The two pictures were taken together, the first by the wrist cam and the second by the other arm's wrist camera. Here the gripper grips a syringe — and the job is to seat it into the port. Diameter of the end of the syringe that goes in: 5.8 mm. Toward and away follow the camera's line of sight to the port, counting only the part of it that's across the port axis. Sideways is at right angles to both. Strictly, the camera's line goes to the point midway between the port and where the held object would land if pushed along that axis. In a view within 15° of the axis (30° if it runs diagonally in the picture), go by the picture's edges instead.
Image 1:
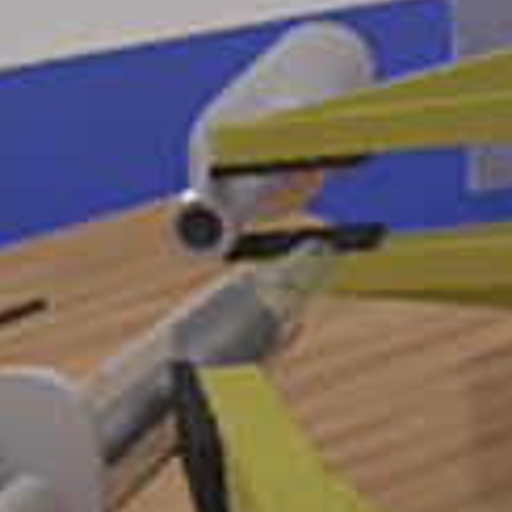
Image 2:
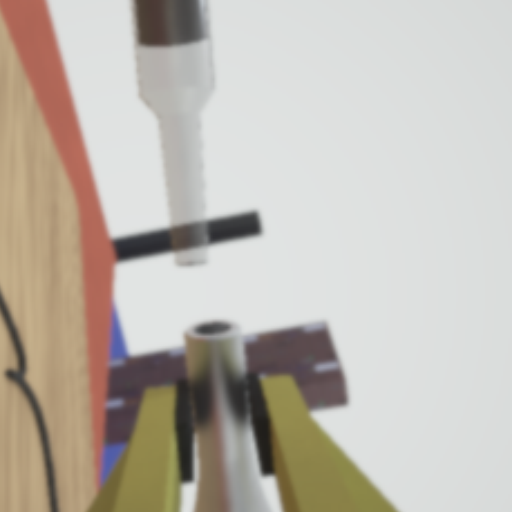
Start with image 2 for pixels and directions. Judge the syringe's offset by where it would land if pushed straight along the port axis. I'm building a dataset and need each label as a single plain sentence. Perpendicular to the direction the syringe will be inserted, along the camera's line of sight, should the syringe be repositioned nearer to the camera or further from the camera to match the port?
It should be repositioned further from the camera.
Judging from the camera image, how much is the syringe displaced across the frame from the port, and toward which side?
1.9 mm toward the left
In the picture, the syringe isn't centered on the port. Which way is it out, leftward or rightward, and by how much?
Leftward, 1.9 mm
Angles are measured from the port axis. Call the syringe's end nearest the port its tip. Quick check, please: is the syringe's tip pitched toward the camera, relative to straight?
Yes
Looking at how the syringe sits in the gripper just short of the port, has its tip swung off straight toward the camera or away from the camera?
Its tip has swung 10° toward the camera.
